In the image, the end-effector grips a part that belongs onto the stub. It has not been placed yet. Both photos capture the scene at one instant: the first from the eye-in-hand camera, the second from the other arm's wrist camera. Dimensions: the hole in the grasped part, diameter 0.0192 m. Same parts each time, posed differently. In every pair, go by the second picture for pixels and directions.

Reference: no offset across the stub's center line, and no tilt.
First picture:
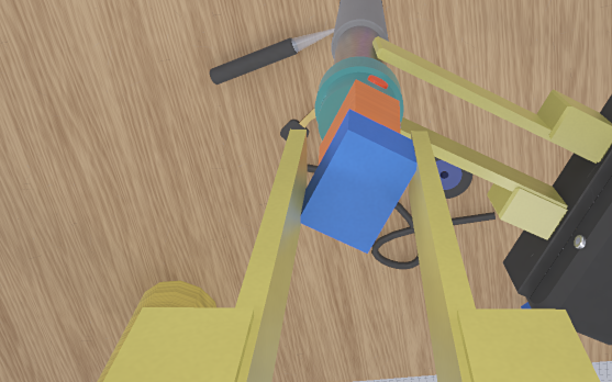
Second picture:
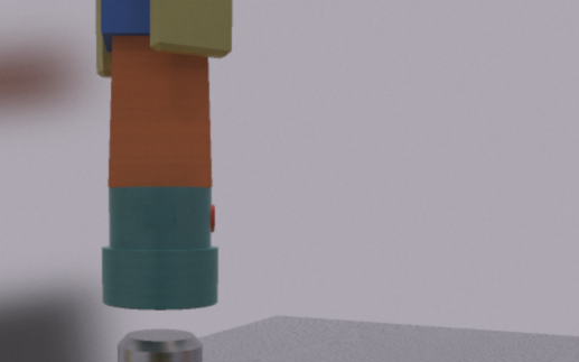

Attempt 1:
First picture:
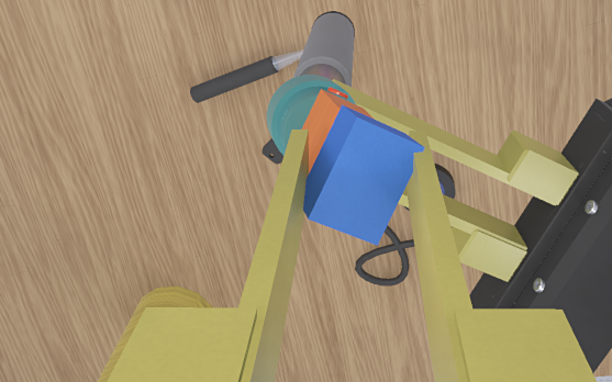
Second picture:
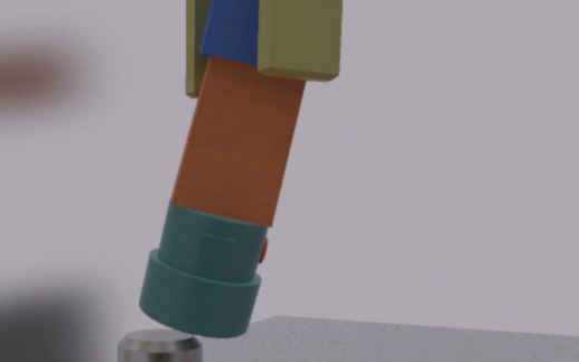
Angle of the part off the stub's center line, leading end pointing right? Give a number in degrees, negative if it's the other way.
-13
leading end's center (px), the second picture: (192, 315)
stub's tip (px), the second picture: (160, 334)
